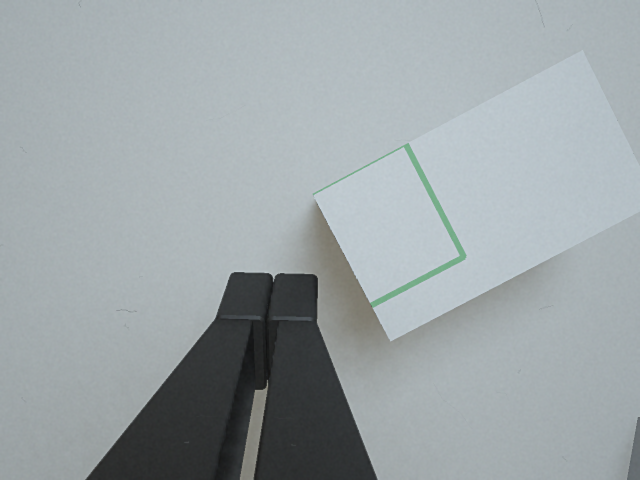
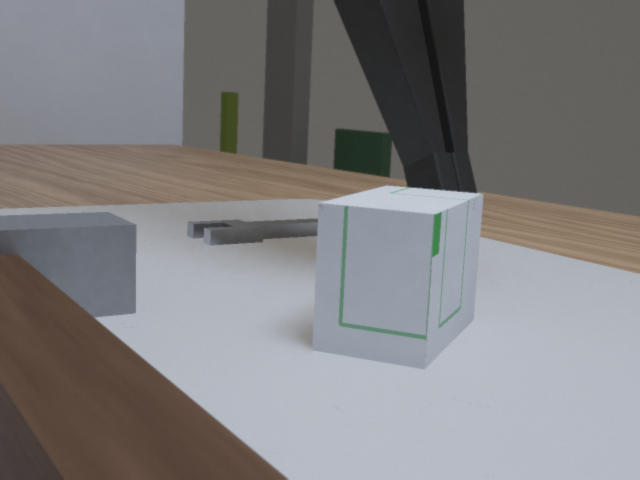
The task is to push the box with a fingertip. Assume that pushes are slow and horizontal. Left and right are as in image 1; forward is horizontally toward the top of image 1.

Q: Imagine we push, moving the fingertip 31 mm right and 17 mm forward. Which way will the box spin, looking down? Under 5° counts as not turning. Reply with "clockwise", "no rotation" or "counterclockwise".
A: no rotation

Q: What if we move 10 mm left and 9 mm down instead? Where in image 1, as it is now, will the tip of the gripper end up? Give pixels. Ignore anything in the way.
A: (236, 300)

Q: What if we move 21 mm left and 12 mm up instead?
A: (166, 318)
